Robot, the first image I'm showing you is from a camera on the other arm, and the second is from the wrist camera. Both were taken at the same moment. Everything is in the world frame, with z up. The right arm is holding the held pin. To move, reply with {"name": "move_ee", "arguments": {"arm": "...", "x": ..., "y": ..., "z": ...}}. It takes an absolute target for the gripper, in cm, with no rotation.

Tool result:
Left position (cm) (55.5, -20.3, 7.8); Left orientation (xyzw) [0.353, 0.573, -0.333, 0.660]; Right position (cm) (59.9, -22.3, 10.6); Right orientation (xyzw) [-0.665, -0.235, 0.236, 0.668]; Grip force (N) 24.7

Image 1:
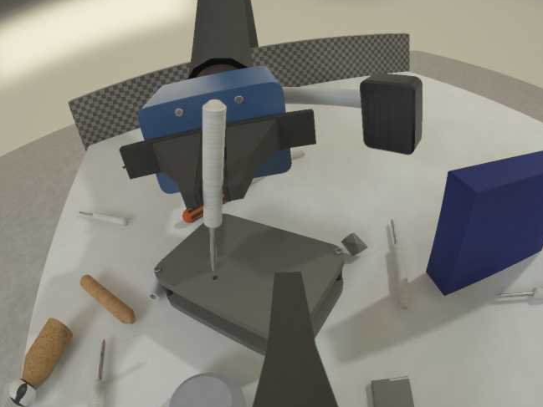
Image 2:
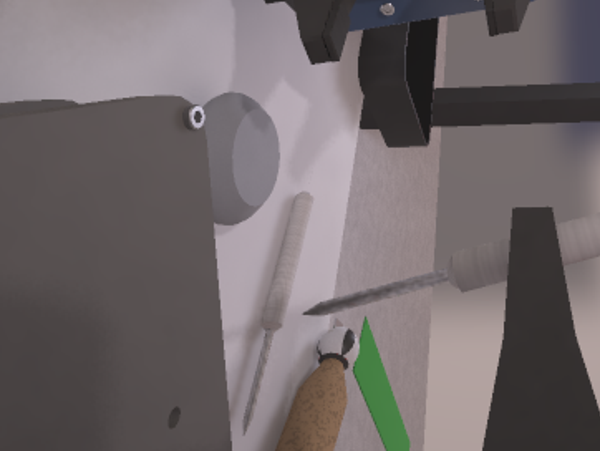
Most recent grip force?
24.7 N

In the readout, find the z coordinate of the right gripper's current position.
10.6

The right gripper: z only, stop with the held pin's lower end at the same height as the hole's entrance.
{"name": "move_ee", "arguments": {"arm": "right", "x": 59.9, "y": -22.3, "z": 8.3}}
